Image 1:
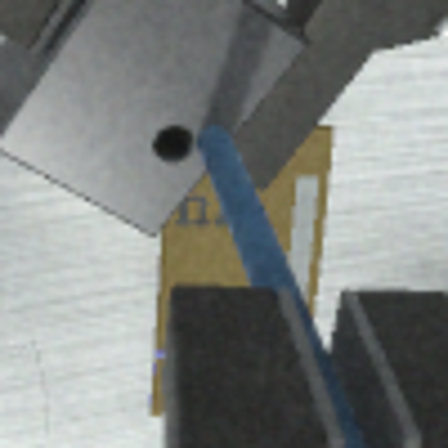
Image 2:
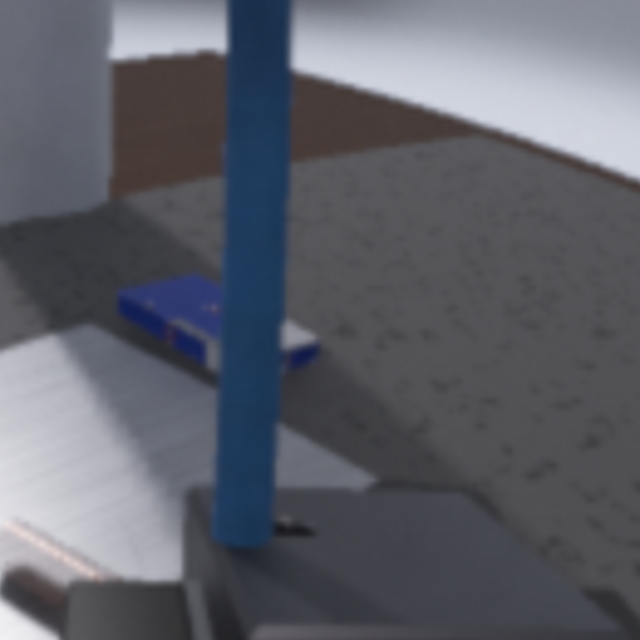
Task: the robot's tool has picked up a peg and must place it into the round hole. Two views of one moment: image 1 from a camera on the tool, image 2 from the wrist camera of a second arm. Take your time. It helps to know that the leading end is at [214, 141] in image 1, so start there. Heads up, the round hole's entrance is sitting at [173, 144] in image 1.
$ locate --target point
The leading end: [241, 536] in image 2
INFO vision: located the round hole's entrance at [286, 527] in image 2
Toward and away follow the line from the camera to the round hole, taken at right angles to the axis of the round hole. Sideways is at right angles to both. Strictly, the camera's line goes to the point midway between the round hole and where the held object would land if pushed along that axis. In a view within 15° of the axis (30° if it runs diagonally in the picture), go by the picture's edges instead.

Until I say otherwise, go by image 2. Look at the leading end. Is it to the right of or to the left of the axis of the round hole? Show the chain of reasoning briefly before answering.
Leading end at [241, 536], round hole at [286, 527]
Gap along the axis ≈ 0.2 mm
Pushed straight in, it lands at [241, 538]
Its miss has a component of 44.2 px to the left
Scale that way ≈ 13.4 px/mm
Offset = 44.2 / 13.4 = 3.3 mm
Final answer: Left

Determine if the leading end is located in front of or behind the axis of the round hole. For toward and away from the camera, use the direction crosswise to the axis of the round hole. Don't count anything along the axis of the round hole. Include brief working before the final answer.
Image 2: leading end at [241, 536], round hole at [286, 527]
Image 1: leading end at [214, 141], round hole at [173, 144]
Let g be the gap along the axis, d the offset away from image 2's camera, and s the offset to the right in image 2
s ≈ -3.3 mm
In image 2 it looks -1.0 mm out along the axis: 0.96 g + 0.28 d + 0.01 s = -1.0
In image 1 it looks 4.9 mm across the axis (right is positive): -0.91 d - 0.42 s = 4.9
Solving: g = 0.1 mm, d = -3.9 mm
Final answer: In front

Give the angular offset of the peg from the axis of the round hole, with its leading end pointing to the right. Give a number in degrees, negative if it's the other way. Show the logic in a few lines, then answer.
Leading end at [241, 536]
30 mm back along its center line: [258, 117]
If it were straight, that would be at [258, 117]
The difference has a component of 0.0 px to the left
At about 14.91 px/mm, that's 0.0 / 14.91 = 0.0 mm
Its rear end leans asin(0.0 / 30) = 0° that way
Final answer: 0

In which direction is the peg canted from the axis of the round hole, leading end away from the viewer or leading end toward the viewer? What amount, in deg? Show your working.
If it were straight, the peg would be seen about 73° from end-on
It's seen about 73° from end-on
Its rear end leans 73 - 73 = 0°
Final answer: 0°
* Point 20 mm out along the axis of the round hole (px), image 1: [200, 222]
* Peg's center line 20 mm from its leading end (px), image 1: [246, 219]
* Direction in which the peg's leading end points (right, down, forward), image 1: [-0.04, -0.63, 0.77]
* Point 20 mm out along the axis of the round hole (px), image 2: [301, 262]
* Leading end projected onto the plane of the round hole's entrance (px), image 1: [213, 141]
